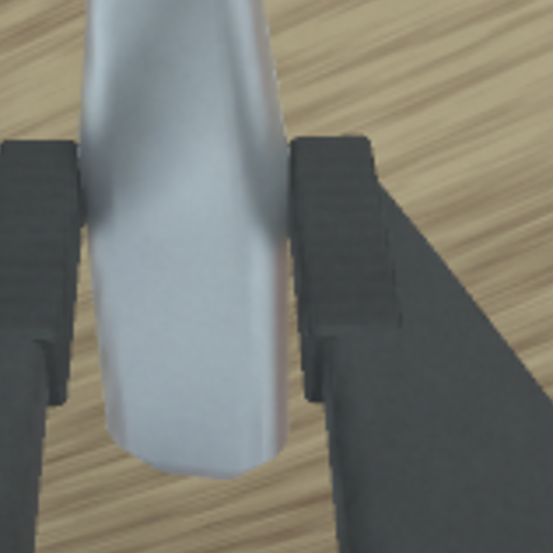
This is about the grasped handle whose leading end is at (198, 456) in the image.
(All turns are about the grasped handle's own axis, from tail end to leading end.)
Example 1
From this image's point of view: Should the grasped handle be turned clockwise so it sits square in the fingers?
No

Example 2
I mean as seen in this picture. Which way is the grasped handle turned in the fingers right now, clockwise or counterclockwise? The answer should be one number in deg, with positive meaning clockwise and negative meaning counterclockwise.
12

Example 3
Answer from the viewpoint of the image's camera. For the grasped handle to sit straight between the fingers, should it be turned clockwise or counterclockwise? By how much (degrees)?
Counterclockwise, 12 degrees
